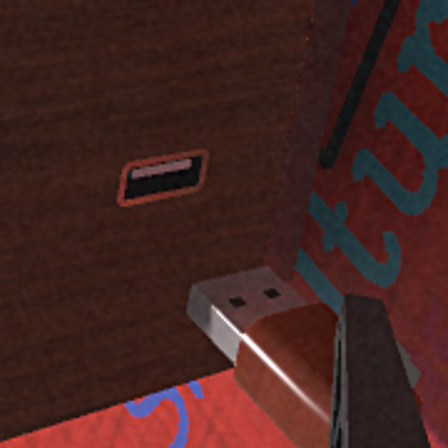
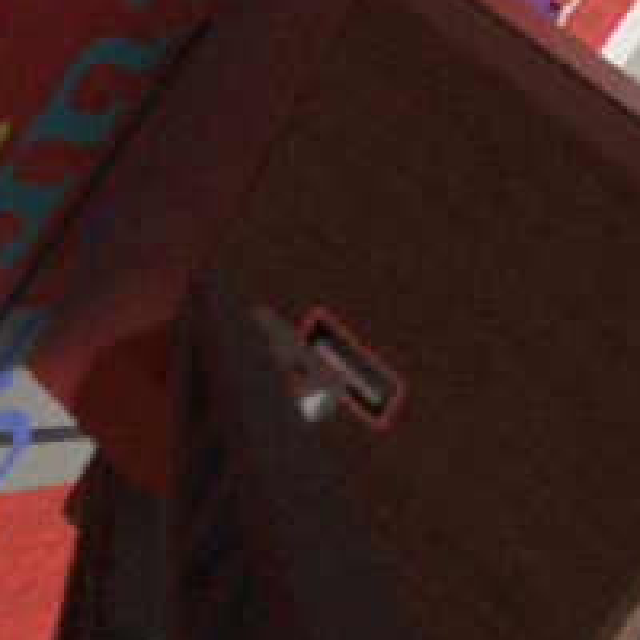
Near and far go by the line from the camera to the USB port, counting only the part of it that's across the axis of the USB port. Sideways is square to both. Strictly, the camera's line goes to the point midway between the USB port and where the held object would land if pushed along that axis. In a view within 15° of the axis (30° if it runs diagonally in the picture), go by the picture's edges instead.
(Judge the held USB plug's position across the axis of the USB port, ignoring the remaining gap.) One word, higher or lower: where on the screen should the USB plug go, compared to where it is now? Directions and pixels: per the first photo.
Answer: higher
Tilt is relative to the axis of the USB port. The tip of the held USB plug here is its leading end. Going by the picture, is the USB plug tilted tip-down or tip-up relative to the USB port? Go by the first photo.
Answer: tip-up
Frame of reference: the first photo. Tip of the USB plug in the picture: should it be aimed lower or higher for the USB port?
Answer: lower
